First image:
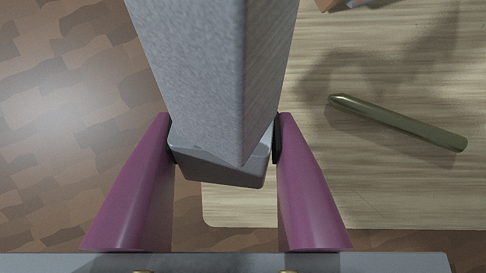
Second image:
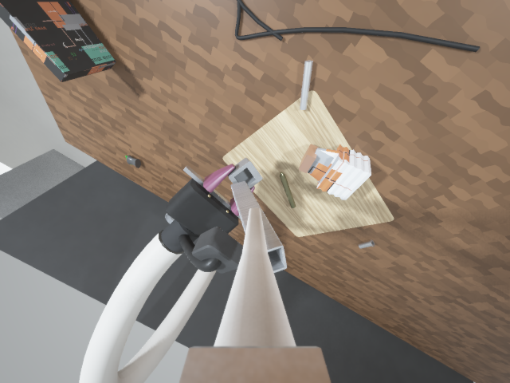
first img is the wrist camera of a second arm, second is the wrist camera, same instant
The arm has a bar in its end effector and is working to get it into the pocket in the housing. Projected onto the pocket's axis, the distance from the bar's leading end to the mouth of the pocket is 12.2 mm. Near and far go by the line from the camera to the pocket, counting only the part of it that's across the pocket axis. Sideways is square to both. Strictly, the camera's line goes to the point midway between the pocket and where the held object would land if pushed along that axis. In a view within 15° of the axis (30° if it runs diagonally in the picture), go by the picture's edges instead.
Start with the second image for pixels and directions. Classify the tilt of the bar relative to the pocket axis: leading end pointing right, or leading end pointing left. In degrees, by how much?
right, 0.7°

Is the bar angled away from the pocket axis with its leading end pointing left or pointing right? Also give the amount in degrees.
right, 0.7°

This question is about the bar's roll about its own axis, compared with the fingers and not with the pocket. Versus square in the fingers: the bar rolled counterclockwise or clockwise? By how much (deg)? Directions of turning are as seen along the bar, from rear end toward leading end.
counterclockwise, 11.6°

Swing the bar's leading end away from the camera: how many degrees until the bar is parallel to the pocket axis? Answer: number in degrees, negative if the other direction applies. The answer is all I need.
0.1

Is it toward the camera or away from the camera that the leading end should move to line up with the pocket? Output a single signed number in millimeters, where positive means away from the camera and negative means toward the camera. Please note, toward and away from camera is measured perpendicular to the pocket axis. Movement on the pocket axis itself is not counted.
-6

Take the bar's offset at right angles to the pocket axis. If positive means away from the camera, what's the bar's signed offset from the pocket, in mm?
+6 mm

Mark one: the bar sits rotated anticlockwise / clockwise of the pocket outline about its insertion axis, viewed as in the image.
clockwise

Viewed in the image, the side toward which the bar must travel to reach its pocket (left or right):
Right

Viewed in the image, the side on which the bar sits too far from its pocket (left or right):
Left
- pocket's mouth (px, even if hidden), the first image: (224,105)
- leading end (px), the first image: (228,122)
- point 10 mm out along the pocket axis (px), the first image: (222,85)
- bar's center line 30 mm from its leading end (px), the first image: (221,28)
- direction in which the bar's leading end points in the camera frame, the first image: [-0.01, 0.49, 0.87]
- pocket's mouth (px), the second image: (245,178)
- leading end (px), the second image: (239,189)
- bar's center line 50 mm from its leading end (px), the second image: (246,205)
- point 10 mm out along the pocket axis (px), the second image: (246,180)
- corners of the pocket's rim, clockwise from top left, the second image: (233,177), (246,167), (255,179), (243,188)
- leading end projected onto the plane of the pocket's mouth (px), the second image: (238,186)
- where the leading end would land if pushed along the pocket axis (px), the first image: (229,143)
